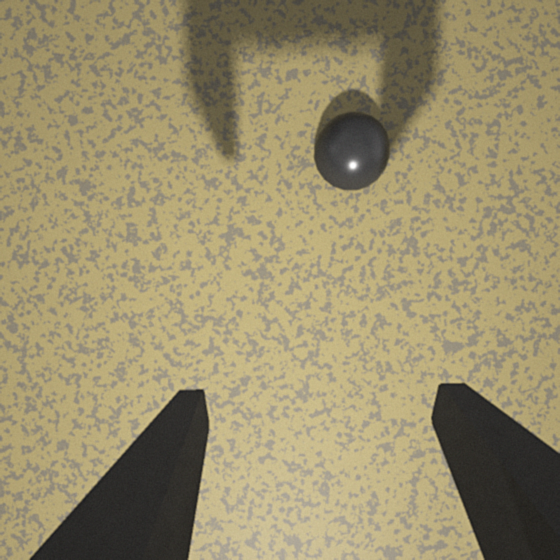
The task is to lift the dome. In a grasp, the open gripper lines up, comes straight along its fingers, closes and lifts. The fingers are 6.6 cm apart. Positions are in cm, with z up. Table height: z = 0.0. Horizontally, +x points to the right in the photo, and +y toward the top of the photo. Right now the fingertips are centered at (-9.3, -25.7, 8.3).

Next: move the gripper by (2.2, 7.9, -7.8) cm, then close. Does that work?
No.

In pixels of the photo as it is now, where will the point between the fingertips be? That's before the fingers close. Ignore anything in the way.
(347, 191)

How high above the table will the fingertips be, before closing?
0.5 cm

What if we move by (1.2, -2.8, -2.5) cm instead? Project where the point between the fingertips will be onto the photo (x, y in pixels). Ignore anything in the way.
(346, 455)

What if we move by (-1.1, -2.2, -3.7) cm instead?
(282, 424)

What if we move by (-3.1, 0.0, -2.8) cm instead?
(227, 375)

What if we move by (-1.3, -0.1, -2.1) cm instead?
(276, 384)

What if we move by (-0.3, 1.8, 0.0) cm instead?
(310, 341)

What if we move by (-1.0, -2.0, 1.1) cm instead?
(286, 496)

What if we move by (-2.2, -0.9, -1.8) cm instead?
(249, 408)
